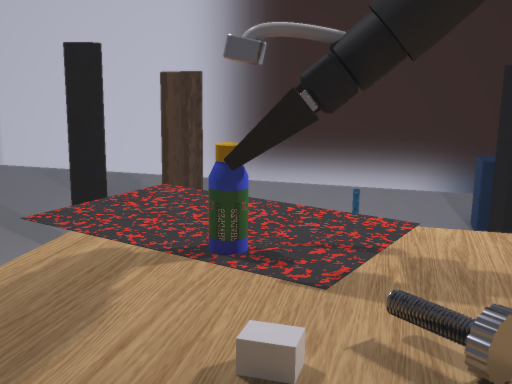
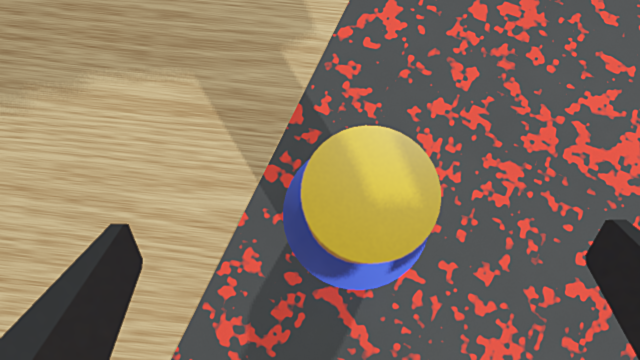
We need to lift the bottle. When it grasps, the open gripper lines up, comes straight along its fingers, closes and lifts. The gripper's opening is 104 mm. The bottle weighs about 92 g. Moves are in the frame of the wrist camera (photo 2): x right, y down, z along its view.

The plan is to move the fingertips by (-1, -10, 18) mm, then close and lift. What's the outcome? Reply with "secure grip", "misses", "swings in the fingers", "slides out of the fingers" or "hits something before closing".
secure grip
